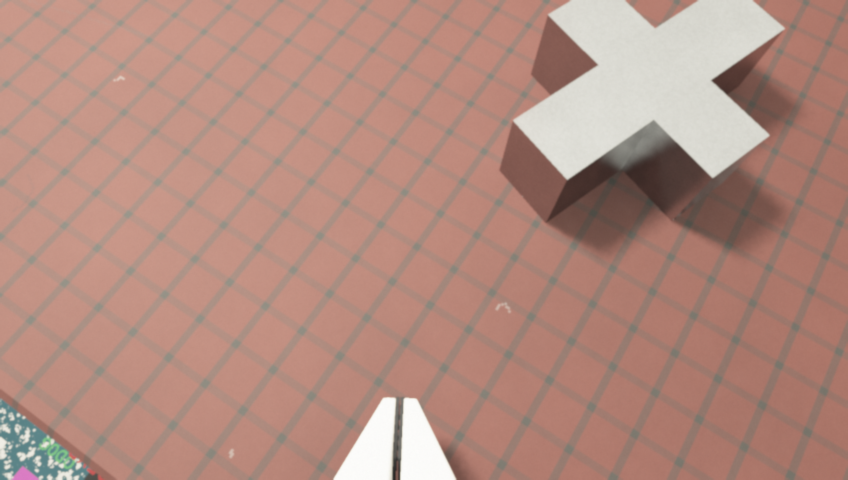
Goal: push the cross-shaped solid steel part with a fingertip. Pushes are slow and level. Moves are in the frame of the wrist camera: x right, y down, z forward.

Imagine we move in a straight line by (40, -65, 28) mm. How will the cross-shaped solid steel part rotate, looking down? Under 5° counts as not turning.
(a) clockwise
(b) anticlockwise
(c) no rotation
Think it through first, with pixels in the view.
The push goes from (400, 407) to (558, 129).
In the view, it goes mostly up.
The center of mass is at (637, 101).
The push's line passes left of the center of mass.
Pushing up, left of the center of mass, turns it clockwise.
Answer: a

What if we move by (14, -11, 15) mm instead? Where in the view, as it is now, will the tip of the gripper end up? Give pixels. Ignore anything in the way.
(460, 344)

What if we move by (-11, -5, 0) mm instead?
(346, 381)

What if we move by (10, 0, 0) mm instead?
(447, 407)
